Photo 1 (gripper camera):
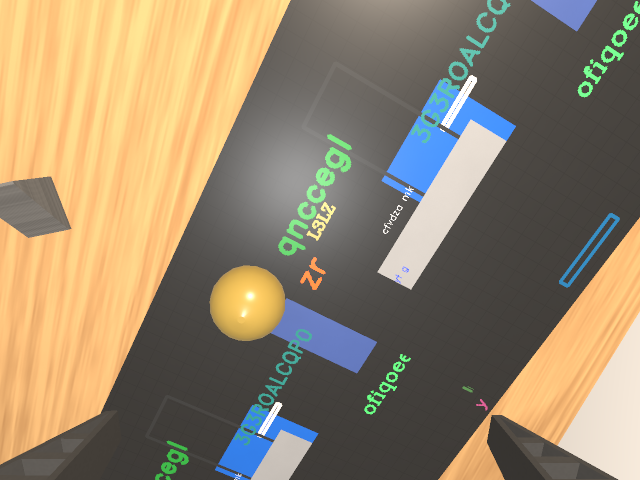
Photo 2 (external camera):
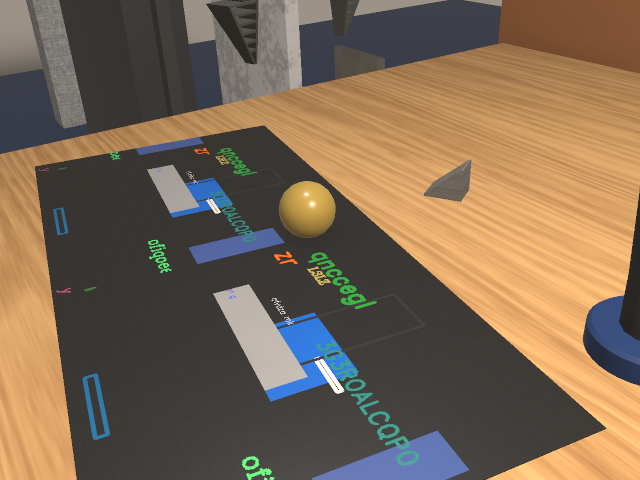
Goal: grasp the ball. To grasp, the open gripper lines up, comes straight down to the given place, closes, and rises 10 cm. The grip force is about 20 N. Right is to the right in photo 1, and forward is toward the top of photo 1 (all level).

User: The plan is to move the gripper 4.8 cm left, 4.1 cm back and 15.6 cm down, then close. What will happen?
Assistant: It slips out of the fingers as they lift.

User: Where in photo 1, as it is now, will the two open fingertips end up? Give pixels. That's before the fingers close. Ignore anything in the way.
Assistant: (172, 311) and (316, 314)

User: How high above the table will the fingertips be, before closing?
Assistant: 4.7 cm
